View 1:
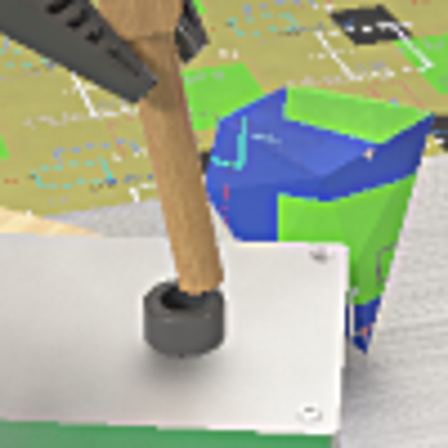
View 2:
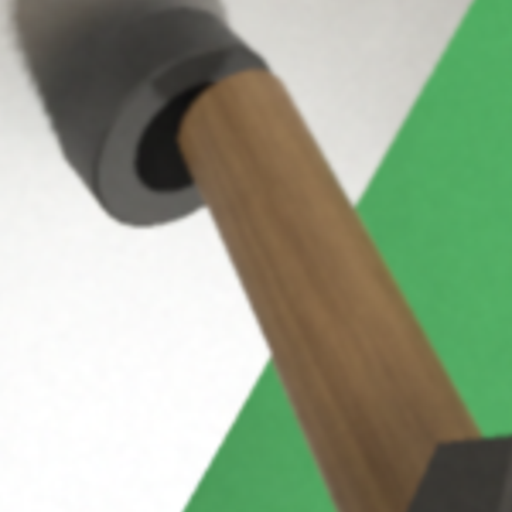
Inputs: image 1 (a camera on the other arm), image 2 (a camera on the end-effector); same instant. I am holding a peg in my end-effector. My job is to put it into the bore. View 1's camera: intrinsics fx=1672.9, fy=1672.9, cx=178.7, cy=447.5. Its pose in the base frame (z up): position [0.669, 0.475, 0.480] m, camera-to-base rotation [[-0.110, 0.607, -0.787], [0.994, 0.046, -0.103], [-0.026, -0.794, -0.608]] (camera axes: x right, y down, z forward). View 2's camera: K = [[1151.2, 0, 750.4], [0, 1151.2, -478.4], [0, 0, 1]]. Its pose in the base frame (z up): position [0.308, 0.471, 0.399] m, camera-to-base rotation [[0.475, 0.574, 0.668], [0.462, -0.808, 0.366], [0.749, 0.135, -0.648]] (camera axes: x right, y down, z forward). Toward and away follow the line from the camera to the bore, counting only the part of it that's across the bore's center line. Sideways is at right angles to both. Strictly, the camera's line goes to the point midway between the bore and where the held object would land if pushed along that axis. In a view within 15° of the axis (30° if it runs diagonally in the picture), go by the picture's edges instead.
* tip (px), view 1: [201, 280]
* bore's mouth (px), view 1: [183, 298]
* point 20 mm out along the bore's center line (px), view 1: [181, 211]
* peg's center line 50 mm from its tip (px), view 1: [149, 43]
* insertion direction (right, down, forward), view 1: [0.03, 0.79, 0.61]
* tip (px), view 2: [235, 117]
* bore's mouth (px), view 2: [191, 136]
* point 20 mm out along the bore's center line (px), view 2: [299, 256]
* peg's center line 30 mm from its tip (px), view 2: [366, 383]
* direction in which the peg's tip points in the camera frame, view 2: [-0.64, -0.25, 0.73]
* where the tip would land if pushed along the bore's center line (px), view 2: [214, 96]
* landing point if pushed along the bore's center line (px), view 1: [202, 298]

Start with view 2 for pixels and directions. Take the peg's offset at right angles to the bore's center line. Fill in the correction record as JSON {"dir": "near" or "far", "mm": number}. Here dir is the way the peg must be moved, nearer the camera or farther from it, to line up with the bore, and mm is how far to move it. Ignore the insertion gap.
{"dir": "far", "mm": 1}

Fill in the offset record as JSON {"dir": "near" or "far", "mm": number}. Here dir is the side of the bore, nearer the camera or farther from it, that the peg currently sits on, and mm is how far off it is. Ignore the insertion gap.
{"dir": "near", "mm": 1}

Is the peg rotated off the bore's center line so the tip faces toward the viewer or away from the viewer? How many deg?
toward, 2 deg

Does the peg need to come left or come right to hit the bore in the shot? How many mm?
Left, 3 mm

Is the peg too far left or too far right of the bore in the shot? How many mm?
Right, 3 mm

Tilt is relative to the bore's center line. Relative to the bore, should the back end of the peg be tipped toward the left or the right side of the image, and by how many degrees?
Toward the right side, 10 degrees

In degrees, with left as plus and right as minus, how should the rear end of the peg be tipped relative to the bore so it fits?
-10°

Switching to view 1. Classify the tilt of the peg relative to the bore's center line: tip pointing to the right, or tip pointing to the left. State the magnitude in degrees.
right, 10 deg

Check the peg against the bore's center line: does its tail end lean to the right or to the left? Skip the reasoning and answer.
left

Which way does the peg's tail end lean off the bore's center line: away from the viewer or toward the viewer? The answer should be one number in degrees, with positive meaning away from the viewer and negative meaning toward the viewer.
3

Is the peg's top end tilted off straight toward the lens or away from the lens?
Away from the lens, 3 degrees.
